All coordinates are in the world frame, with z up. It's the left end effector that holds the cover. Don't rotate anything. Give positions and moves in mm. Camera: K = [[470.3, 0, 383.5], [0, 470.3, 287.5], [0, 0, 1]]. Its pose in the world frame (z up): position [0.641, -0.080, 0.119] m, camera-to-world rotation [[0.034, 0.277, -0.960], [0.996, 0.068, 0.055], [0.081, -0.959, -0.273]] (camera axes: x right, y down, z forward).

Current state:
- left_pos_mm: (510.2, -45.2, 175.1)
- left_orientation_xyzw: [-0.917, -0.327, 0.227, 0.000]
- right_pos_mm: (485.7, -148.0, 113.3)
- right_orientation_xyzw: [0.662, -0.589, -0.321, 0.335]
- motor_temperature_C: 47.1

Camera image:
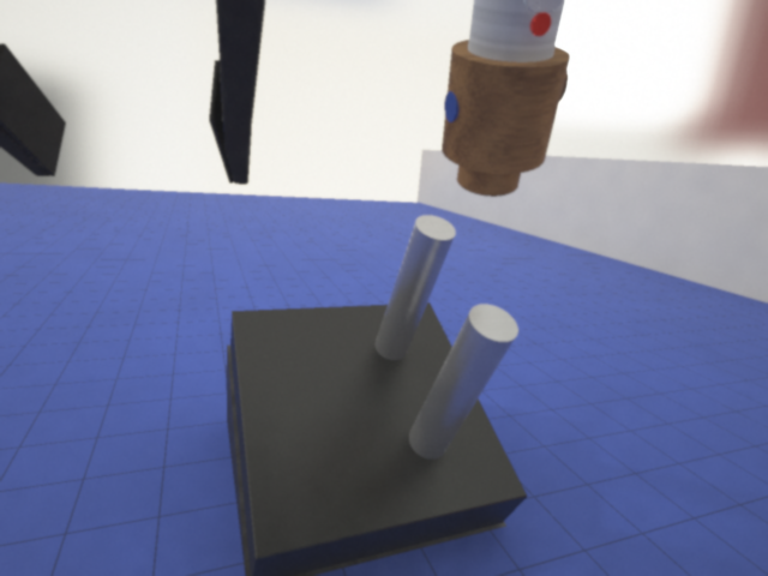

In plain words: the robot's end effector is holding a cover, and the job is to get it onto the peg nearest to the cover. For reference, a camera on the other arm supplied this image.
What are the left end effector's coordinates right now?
(510.2, -45.2, 175.1)
